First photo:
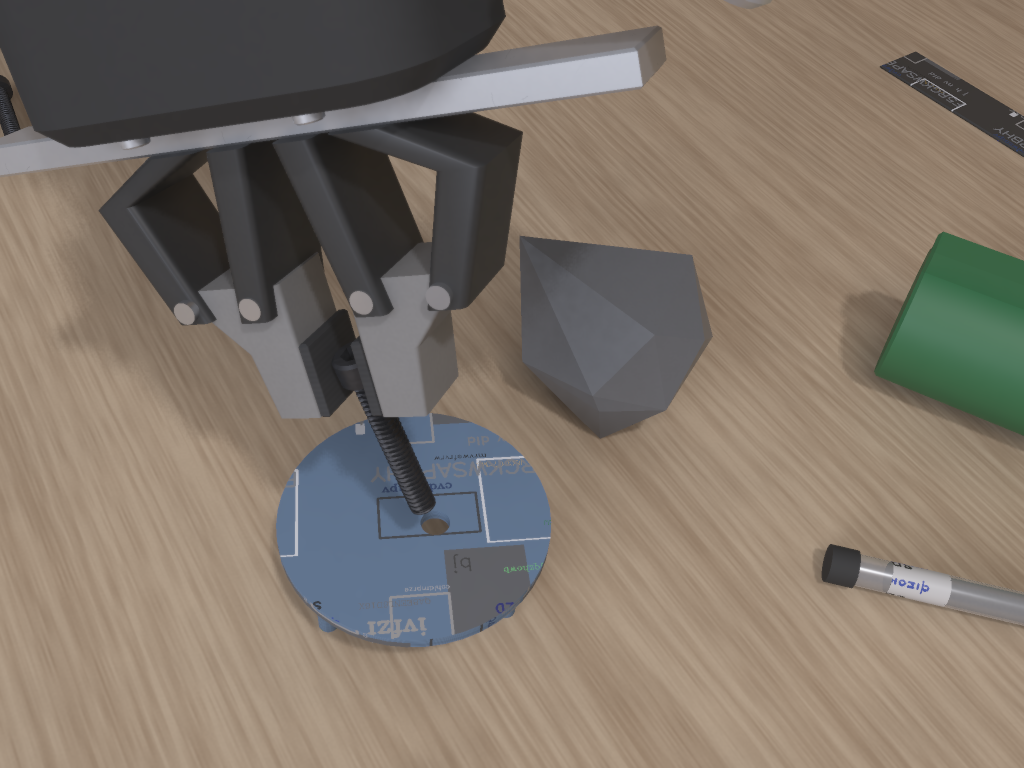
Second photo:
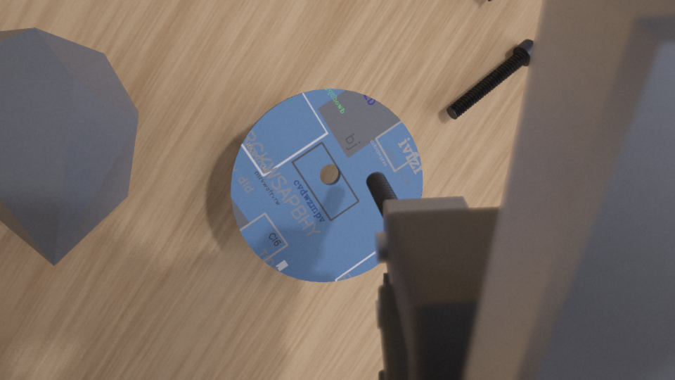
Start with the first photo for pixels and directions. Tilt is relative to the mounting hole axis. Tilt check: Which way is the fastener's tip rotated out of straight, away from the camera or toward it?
The tip is rotated 11° toward the camera.
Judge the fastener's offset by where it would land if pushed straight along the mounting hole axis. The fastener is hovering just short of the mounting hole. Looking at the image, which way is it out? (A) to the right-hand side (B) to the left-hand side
B
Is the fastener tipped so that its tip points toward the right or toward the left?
Its tip points toward the right.
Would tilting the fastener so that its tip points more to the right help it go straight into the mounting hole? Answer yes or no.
no
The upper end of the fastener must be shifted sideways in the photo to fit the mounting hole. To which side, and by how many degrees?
Right, 19°
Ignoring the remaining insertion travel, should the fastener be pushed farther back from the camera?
Yes.
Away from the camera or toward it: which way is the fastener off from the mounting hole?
toward
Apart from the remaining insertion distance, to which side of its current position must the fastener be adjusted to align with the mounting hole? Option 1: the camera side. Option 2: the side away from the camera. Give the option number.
2
